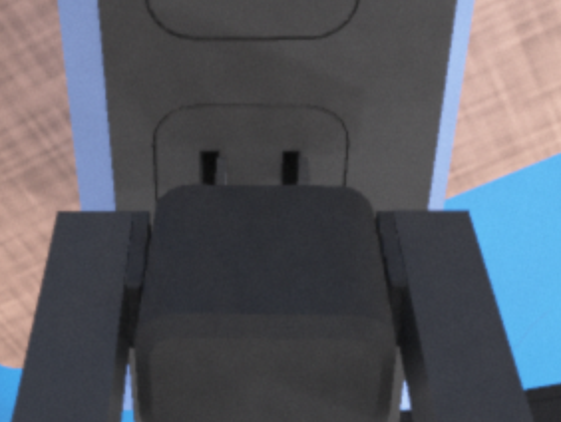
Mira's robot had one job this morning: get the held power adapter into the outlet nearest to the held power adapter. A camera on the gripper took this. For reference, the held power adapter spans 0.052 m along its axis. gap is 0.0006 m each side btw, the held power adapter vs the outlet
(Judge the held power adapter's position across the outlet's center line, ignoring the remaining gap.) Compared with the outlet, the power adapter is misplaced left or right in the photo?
Right
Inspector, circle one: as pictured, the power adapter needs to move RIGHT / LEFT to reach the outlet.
Left
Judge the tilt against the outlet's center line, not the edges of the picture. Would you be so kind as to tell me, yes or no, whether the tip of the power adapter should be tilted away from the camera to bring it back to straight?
No
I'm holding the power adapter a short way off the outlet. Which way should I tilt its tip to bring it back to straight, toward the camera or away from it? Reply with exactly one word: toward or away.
toward
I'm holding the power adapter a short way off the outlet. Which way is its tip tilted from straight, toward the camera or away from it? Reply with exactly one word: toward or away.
away
